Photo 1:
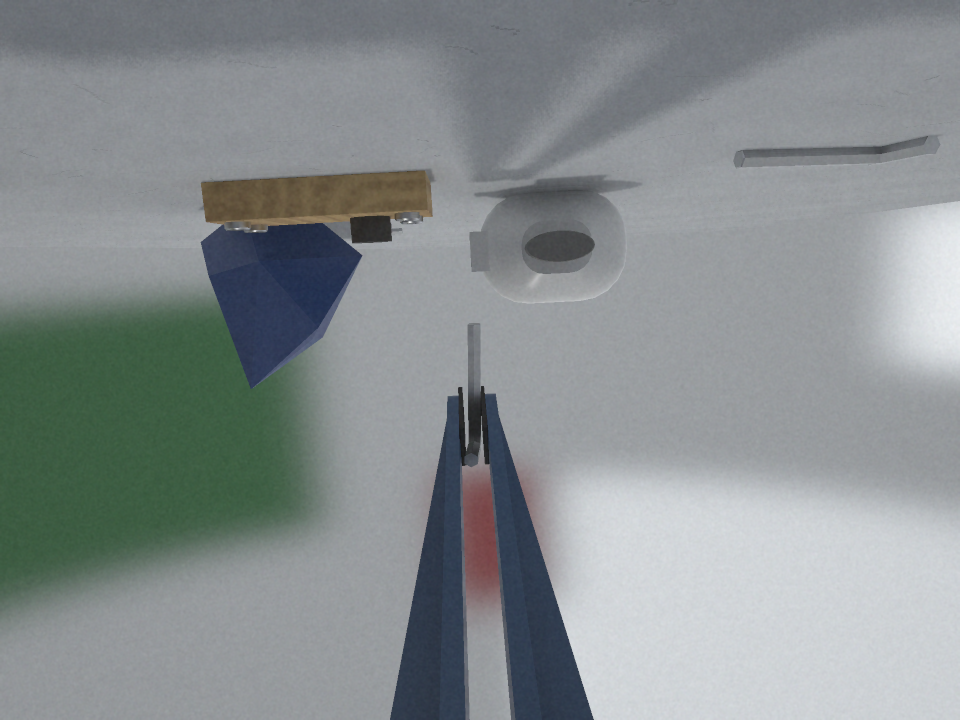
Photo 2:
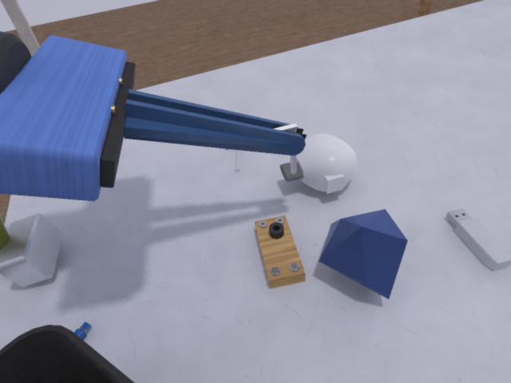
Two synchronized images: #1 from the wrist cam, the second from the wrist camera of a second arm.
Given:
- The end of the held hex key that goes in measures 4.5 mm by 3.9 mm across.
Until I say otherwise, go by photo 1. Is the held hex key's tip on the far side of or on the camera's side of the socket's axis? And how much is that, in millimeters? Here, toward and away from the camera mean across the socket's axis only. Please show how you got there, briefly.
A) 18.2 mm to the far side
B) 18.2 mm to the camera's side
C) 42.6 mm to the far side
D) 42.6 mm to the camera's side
Photo 1: tip at (474, 323), socket at (372, 242)
Photo 2: tip at (293, 172), socket at (276, 227)
Let g be the gap along the axis, d the offset away from photo 1's camera, and s the offset to the right in photo 1
s ≈ 27.2 mm
In photo 1 it looks 25.8 mm out along the axis: 1.0 g + 0.03 d = 25.8
In photo 2 it looks 15.8 mm across the axis (right is positive): 1.0 d - 0.09 s = 15.8
Solving: g = 25.3 mm, d = 18.2 mm
So: A

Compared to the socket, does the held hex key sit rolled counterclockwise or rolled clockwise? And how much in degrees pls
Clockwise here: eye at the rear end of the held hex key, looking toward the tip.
Can't tell exactly from this view: somewhere between 18° clockwise and 14° counterclockwise. A closer look or another angle would help.

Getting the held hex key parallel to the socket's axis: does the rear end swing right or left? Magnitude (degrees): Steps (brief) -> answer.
Tip at (474, 323)
30 mm back along its center line: (474, 418)
If it were straight, that would be at (479, 418)
The difference has a component of 4.9 px left
At about 3.18 px/mm, that's 4.9 / 3.18 = 1.5 mm
Its rear end leans asin(1.5 / 30) = 3° that way, so its tip points right
So: right, 3°

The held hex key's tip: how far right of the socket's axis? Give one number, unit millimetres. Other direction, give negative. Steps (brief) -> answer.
Tip at (474, 323), socket at (372, 242)
Gap along the axis ≈ 25.3 mm
Pushed straight in, it lands at (469, 239)
Its miss has a component of 96.9 px right
Scale that way ≈ 3.57 px/mm
Offset = 96.9 / 3.57 = 27.1 mm
So: 27.1
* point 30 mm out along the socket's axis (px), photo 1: (381, 354)
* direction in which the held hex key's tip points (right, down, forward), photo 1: [0.00, -0.99, -0.16]
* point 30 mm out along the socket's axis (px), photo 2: (273, 196)
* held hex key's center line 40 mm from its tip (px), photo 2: (292, 125)
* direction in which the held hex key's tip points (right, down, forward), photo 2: [0.09, 0.70, 0.71]
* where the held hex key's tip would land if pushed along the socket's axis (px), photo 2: (294, 197)

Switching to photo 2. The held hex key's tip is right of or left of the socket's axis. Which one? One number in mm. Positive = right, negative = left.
14.5
